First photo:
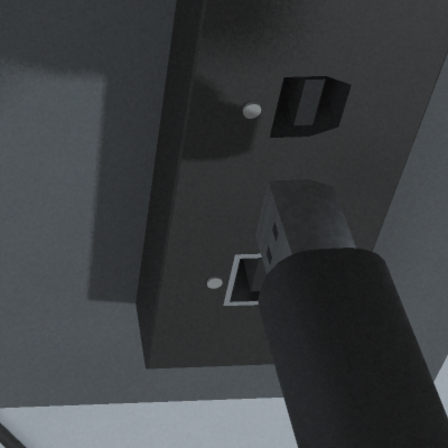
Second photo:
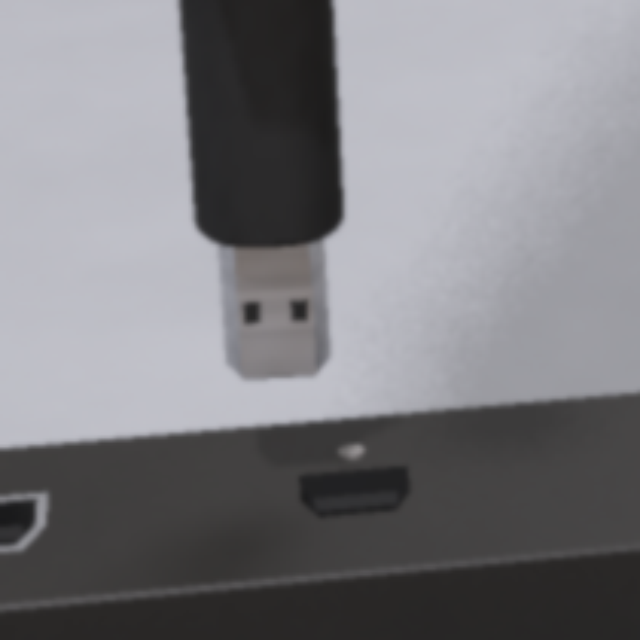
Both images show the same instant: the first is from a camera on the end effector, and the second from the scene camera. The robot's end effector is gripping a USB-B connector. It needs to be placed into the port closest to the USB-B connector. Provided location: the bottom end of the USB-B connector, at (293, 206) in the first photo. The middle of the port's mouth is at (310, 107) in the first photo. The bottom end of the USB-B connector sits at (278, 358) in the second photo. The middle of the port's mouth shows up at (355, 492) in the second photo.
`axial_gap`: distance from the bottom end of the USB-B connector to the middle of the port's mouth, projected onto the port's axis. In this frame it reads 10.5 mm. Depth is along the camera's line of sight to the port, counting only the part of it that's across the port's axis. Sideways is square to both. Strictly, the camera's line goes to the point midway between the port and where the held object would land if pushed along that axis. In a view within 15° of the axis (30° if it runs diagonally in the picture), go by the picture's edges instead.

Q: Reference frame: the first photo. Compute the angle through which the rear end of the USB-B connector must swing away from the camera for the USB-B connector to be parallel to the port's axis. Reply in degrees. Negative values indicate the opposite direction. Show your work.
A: Leading end at (293, 206)
30 mm back along its center line: (368, 424)
If it were straight, that would be at (359, 430)
The difference has a component of 3.3 px nearer to the camera
At about 5.71 px/mm, that's 3.3 / 5.71 = 0.6 mm
Its rear end leans asin(0.6 / 30) = 1° that way, so its leading end points further from the camera
Answer: 1
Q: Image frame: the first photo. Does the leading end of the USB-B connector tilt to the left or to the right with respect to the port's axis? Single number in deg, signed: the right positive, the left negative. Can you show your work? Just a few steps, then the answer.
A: Leading end at (293, 206)
30 mm back along its center line: (368, 424)
If it were straight, that would be at (359, 430)
The difference has a component of 10.7 px to the right
At about 11.23 px/mm, that's 10.7 / 11.23 = 1.0 mm
Its rear end leans asin(1.0 / 30) = 2° that way, so its leading end points to the left
Answer: -2
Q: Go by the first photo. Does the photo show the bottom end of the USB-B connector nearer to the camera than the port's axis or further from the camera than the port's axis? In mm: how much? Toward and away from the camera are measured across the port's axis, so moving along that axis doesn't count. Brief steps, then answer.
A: The first photo: leading end at (293, 206), port at (310, 107)
The second photo: leading end at (278, 358), port at (355, 492)
Let g be the gap along the axis, d the offset away from the first photo's camera, and s the offset to the right in the first photo
s ≈ -4.8 mm
In the first photo it looks 9.4 mm out along the axis: 0.67 g + 0.74 d + 0.02 s = 9.4
In the second photo it looks 10.8 mm out along the axis: 0.9 g - 0.18 d - 0.4 s = 10.8
Solving: g = 10.5 mm, d = 3.3 mm
Answer: further, 3.3 mm
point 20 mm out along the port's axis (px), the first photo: (352, 234)
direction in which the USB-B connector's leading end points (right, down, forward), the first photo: [-0.07, -0.77, 0.63]
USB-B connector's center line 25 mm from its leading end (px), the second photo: (259, 55)
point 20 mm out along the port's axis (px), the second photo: (335, 256)
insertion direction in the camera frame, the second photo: [0.00, 0.90, 0.43]
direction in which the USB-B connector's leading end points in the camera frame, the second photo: [-0.03, 0.90, 0.44]
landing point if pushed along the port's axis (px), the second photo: (289, 480)
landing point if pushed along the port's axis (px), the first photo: (275, 142)
